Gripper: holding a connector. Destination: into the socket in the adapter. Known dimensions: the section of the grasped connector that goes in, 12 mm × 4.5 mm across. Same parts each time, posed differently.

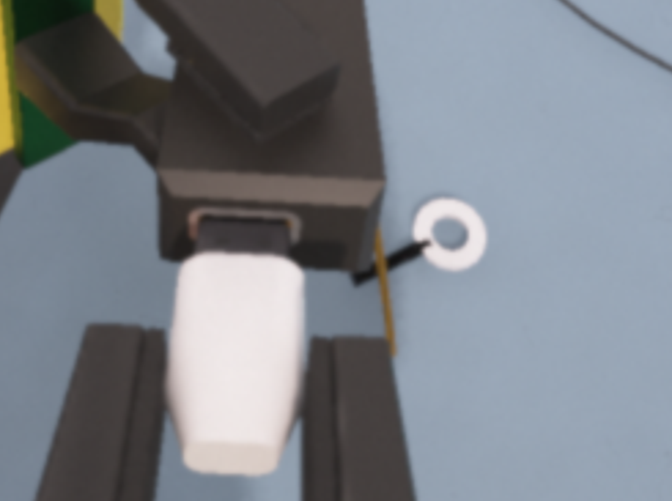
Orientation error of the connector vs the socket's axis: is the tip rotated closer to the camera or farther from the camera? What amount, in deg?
0°
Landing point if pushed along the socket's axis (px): (244, 227)

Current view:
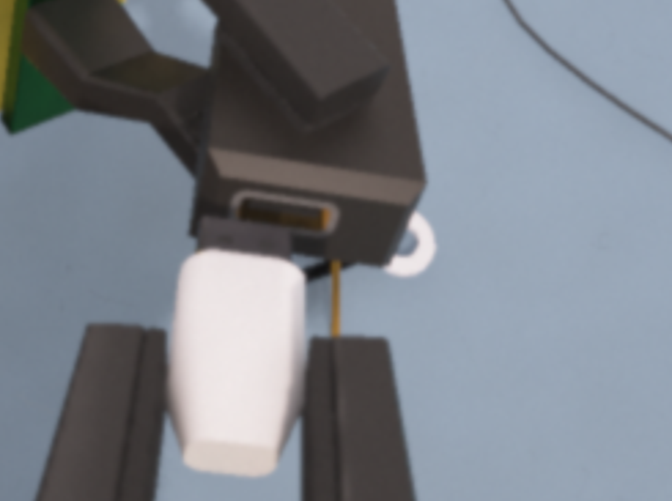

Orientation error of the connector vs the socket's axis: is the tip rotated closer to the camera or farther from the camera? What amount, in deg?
0°
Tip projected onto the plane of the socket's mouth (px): (245, 210)

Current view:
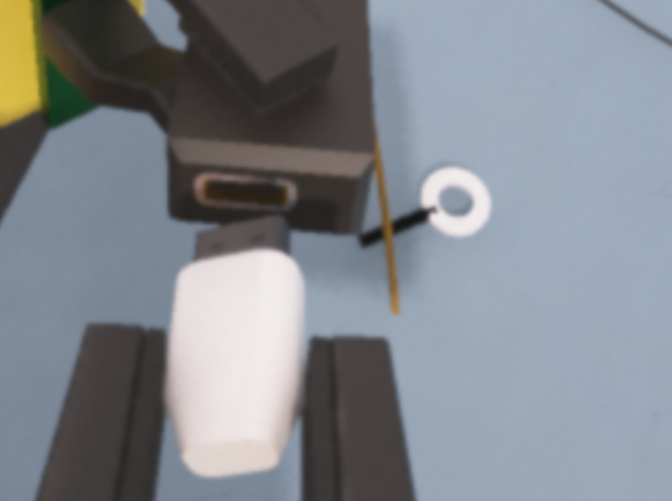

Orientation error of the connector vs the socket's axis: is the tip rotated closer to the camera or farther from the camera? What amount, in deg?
Farther, 3°
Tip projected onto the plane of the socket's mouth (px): (250, 170)

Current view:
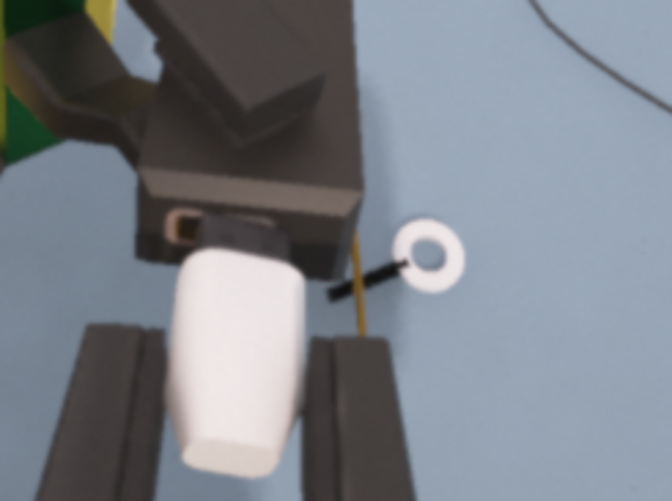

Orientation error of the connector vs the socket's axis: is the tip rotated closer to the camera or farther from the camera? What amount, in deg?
Closer, 1°
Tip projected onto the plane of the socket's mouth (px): (244, 228)

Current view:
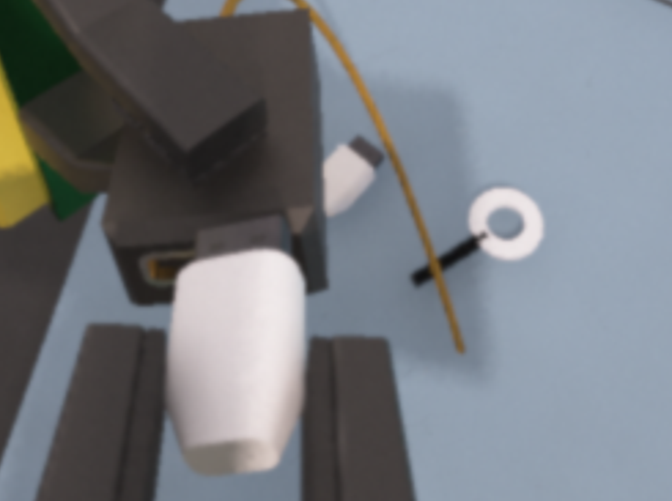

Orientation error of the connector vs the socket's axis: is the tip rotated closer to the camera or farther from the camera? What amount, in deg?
0°
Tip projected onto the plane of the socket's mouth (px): (244, 220)
